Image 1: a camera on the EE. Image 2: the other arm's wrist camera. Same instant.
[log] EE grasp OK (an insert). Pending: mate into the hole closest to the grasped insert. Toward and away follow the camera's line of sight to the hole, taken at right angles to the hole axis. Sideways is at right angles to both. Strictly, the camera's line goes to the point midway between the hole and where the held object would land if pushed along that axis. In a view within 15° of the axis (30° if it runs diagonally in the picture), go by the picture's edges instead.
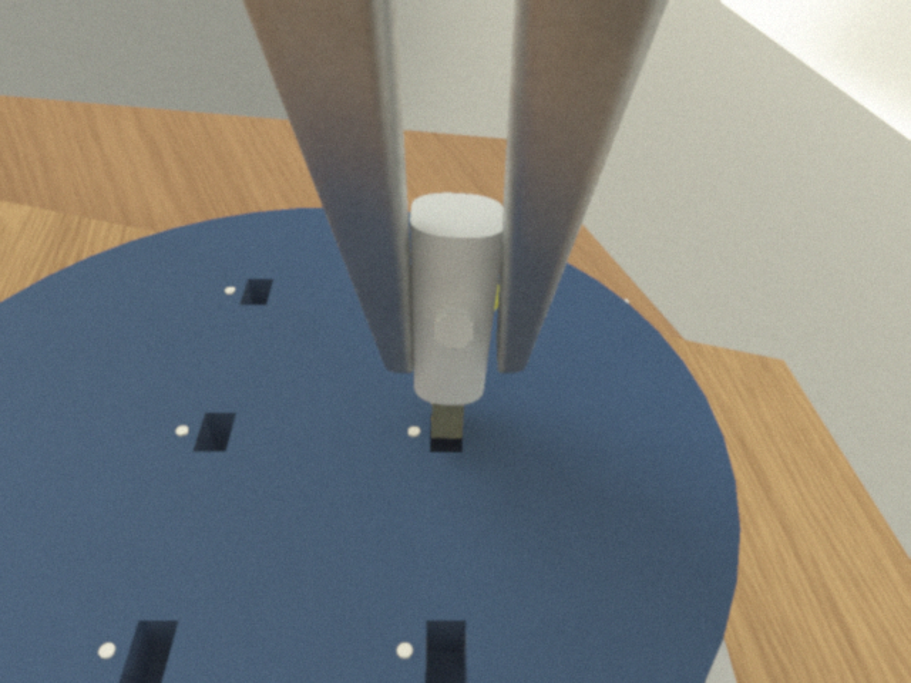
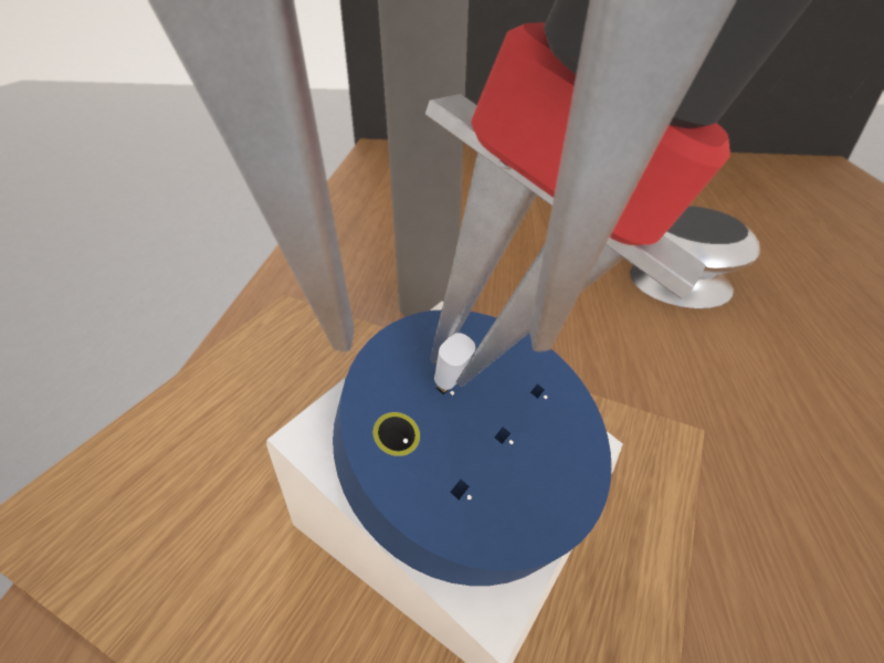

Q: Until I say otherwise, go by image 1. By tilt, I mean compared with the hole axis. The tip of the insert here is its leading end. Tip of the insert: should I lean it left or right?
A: Right.

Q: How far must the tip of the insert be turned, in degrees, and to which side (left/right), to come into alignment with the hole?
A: 2 degrees, right

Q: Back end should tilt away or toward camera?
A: toward

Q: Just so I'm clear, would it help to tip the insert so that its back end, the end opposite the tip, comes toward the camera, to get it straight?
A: Yes
